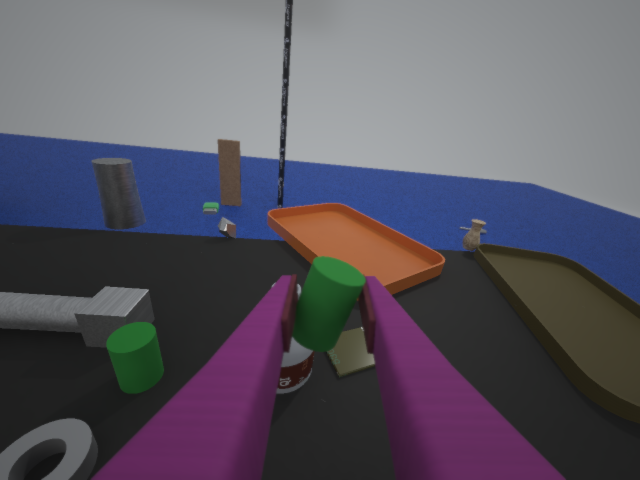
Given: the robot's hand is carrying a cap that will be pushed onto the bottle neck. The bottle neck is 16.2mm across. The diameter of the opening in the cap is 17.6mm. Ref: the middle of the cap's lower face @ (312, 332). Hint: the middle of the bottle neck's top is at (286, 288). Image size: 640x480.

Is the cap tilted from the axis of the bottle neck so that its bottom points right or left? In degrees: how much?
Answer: Left, 14 degrees
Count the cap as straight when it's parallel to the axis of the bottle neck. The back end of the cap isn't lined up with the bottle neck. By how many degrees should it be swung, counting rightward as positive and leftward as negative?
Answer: -14°
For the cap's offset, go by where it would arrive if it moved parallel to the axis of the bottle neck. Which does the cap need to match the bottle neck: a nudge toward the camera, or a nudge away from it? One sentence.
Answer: It needs a nudge away from the camera.
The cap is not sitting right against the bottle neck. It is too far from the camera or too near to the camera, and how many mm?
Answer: Too near to the camera, by 35 mm.
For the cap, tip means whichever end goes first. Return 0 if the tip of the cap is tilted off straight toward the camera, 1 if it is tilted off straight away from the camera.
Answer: 0
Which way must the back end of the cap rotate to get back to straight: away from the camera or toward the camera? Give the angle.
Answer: Toward the camera, 6°
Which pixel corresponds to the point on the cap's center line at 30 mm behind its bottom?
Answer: (338, 272)
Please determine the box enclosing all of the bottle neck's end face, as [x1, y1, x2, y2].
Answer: [271, 279, 301, 297]
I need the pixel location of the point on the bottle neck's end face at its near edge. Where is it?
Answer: (284, 297)
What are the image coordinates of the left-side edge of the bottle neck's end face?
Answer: (271, 287)
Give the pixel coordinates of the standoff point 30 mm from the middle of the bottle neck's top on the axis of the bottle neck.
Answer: (289, 238)
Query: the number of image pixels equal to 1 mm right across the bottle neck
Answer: 1.9
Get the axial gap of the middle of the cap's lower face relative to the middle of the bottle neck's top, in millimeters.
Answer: 4 mm
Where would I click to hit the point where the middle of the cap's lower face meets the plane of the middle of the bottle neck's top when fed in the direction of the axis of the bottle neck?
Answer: (311, 340)
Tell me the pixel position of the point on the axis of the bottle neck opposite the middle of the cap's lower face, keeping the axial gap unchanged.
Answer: (286, 281)
